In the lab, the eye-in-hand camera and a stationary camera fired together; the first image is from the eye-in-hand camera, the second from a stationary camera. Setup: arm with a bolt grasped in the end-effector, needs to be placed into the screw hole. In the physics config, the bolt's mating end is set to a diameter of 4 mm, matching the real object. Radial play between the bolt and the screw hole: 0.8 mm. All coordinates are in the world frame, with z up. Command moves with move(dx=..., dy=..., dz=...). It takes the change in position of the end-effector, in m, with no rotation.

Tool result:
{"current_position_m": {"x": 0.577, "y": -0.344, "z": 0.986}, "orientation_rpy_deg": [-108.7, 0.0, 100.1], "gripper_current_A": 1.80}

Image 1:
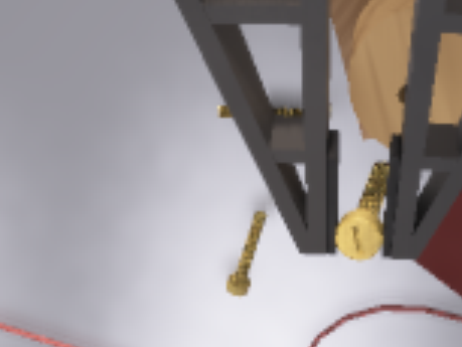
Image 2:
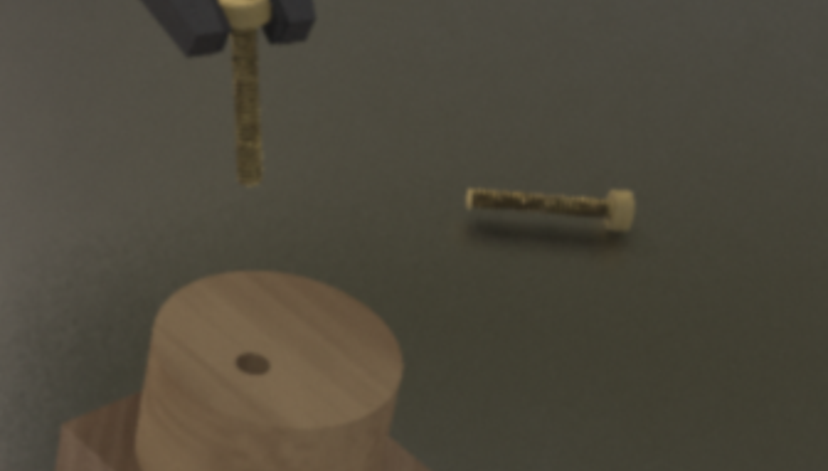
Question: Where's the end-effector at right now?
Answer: {"x": 0.577, "y": -0.344, "z": 0.986}
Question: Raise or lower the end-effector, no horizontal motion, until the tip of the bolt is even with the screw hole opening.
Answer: move(dx=0.000, dy=0.000, dz=-0.036)
